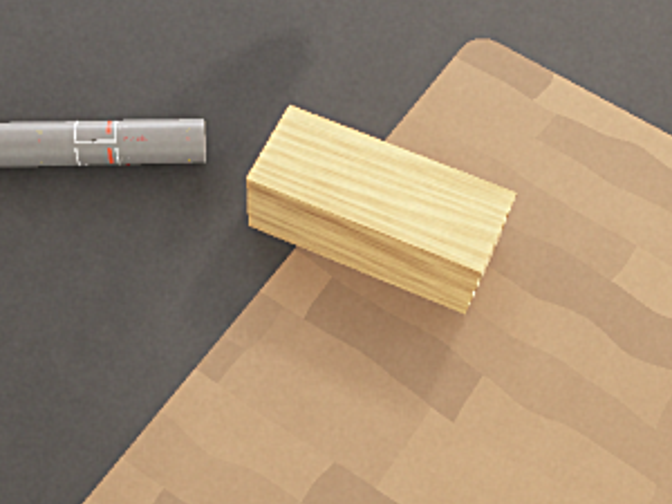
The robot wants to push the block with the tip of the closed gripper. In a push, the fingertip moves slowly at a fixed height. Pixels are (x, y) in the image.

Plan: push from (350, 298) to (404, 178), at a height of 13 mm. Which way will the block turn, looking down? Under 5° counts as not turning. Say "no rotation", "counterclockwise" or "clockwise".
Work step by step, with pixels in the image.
In the image, it goes mostly up.
The center of mass is at (377, 209).
The push's line passes right of the center of mass.
Pushing up, right of the center of mass, turns it counterclockwise.
Answer: counterclockwise
